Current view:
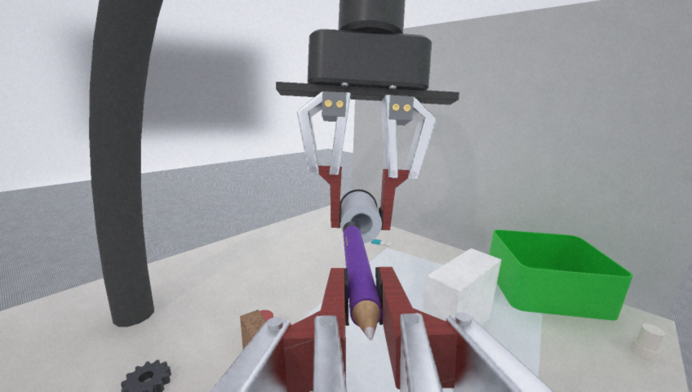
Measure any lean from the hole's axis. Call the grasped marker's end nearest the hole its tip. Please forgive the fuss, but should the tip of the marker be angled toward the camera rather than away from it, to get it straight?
Yes

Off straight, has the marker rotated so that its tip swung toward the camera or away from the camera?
Away from the camera

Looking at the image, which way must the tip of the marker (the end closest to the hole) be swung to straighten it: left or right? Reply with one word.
right

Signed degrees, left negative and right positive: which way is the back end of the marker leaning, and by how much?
+2°

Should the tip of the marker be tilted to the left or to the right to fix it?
The tip should be tilted to the right.

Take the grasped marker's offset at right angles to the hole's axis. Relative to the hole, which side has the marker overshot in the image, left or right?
Left

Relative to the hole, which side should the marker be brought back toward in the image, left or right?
Right

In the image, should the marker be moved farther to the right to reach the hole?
Yes
